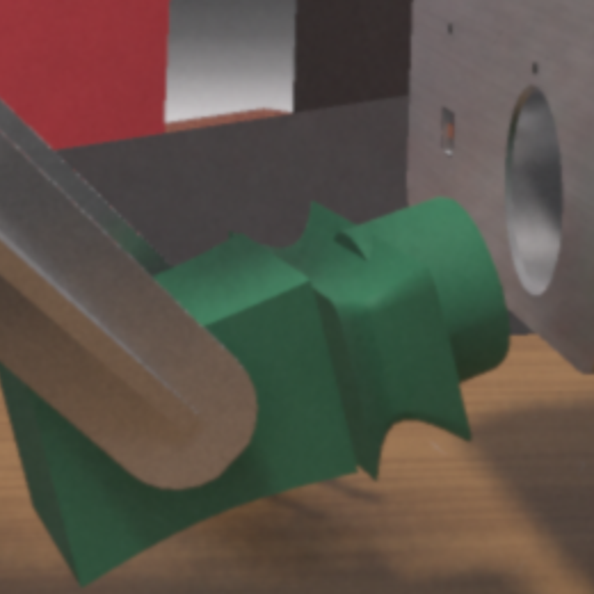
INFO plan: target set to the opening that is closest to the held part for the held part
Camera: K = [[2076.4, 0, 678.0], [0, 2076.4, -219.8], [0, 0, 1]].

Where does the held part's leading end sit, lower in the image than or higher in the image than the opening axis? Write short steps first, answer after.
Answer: Tip at [472, 279], opening at [532, 189]
Gap along the axis ≈ 9.6 mm
Pushed straight in, it lands at [531, 276]
Its miss has a component of 87.5 px toward the bottom of the picture
Scale that way ≈ 6.43 px/mm
Offset = 87.5 / 6.43 = 13.6 mm
So: lower

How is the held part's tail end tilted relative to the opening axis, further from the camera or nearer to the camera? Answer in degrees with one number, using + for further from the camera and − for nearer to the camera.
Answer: -4

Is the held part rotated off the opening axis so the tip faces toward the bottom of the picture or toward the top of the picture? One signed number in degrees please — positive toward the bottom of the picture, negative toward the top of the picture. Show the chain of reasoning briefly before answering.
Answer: Tip at [472, 279]
50 mm back along its center line: [163, 398]
If it were straight, that would be at [146, 296]
The difference has a component of 102.3 px toward the bottom of the picture
At about 7.0 px/mm, that's 102.3 / 7.0 = 14.6 mm
Its tail end leans asin(14.6 / 50) = 17° that way, so its tip points toward the top of the picture
So: -17
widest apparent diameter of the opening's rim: 197 px
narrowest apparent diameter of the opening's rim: 54 px
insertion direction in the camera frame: [0.94, 0.03, 0.35]
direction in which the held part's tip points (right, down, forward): [0.86, -0.24, 0.45]
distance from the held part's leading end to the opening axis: 13.7 mm
